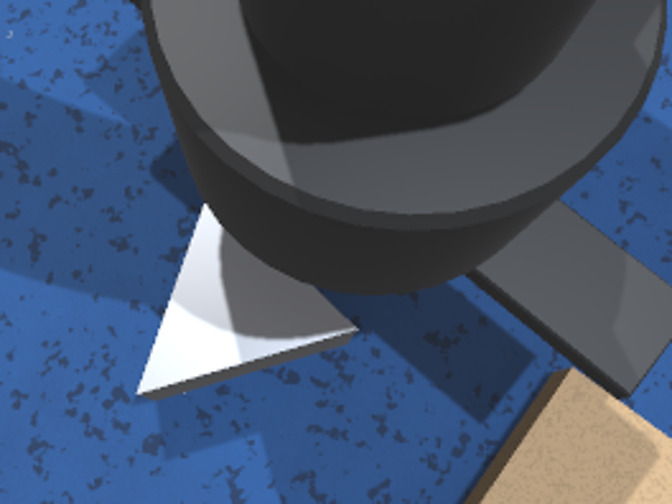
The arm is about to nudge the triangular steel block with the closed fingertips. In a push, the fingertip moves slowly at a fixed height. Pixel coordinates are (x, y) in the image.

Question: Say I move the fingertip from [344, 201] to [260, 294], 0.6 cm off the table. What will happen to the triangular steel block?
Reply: It slides along with almost no turn.
